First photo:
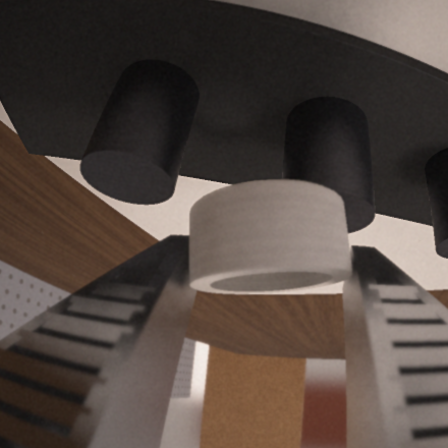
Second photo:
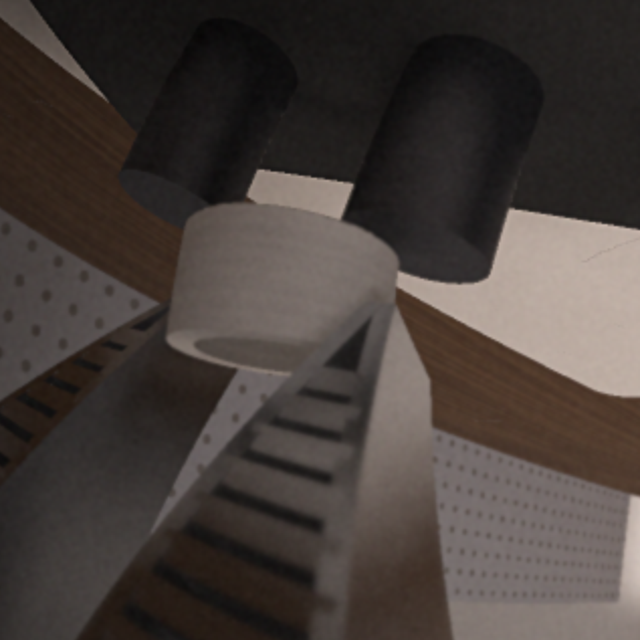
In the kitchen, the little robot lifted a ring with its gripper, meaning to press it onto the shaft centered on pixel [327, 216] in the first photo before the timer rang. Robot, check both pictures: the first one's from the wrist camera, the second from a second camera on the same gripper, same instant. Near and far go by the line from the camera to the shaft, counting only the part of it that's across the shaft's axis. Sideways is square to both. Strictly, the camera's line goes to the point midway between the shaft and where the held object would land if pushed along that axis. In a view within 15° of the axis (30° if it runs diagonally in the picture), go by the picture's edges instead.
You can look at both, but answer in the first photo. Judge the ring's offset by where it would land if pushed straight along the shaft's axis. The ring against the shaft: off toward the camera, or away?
toward the camera
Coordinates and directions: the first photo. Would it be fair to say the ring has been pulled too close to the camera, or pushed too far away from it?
pulled
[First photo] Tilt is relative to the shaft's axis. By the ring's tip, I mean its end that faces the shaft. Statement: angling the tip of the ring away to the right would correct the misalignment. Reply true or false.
true
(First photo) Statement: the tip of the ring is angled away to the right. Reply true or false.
false
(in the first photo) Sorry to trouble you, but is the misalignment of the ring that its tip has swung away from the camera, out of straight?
No
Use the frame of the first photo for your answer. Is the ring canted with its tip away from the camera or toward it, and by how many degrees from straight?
Tip toward the camera, 7.4°
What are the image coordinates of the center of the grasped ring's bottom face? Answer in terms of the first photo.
x=266, y=212
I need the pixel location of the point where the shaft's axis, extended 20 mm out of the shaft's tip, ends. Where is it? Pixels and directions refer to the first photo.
x=325, y=304
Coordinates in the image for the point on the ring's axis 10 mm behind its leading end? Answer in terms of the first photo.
x=270, y=263
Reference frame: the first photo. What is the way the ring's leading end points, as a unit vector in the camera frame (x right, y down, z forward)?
[-0.07, -0.96, 0.27]
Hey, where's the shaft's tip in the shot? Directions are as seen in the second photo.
x=414, y=250
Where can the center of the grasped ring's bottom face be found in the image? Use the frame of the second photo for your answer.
x=291, y=248
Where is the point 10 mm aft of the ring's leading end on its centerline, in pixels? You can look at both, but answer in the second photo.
x=280, y=327
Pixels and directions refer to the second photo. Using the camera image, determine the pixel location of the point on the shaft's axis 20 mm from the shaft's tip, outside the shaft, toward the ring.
x=373, y=401
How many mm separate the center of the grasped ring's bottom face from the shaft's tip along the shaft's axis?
4.9 mm
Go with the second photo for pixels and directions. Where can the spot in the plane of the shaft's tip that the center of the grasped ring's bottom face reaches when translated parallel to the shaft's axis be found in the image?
x=304, y=213
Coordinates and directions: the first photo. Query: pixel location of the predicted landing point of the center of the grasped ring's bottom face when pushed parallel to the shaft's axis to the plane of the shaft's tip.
x=268, y=190
